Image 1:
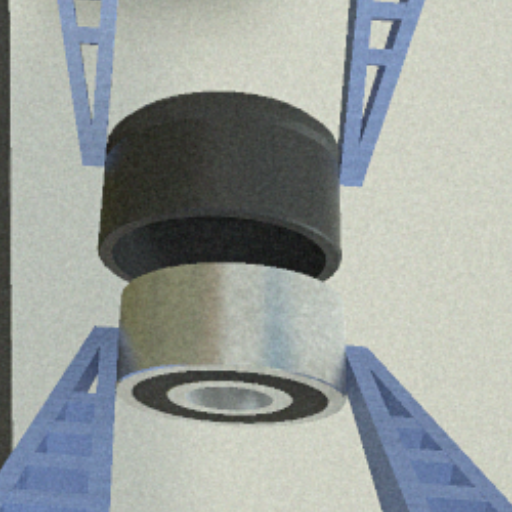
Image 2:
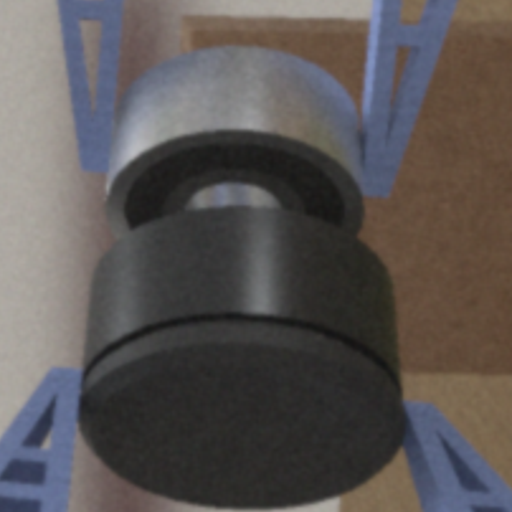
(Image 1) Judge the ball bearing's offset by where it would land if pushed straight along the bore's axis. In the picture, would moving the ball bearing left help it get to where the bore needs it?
Yes
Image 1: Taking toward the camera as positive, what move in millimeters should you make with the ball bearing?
-5.9 mm
